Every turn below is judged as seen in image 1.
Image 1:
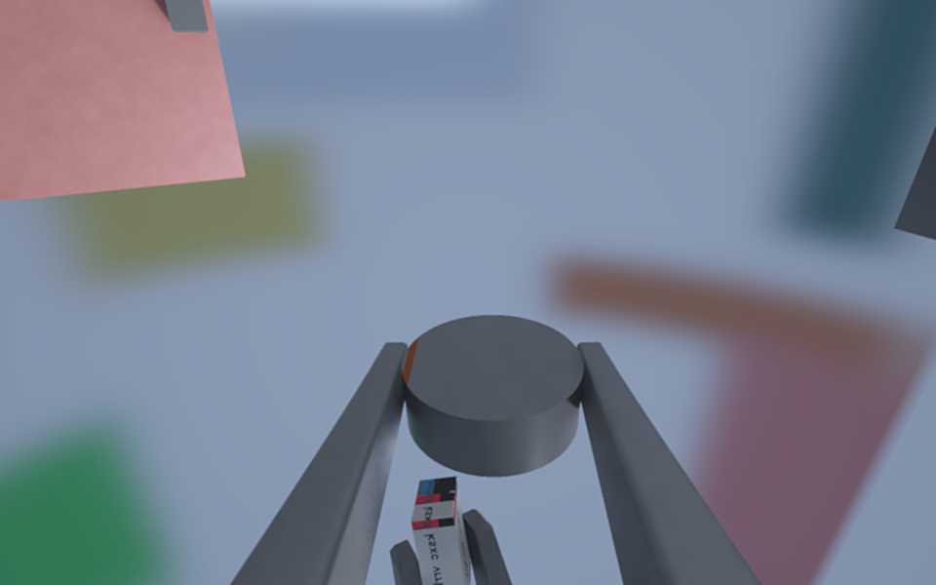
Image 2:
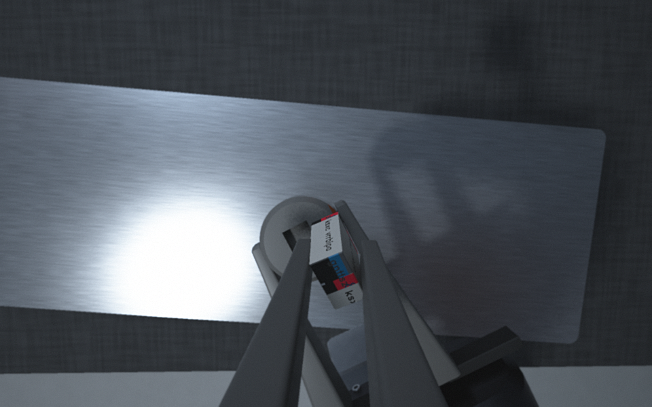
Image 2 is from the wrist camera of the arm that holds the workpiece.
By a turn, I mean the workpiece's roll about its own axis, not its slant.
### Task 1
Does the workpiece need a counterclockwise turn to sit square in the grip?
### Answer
Yes

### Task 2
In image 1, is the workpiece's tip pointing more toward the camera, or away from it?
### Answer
Toward

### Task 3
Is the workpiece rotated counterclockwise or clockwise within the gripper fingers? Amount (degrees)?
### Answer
25 degrees clockwise
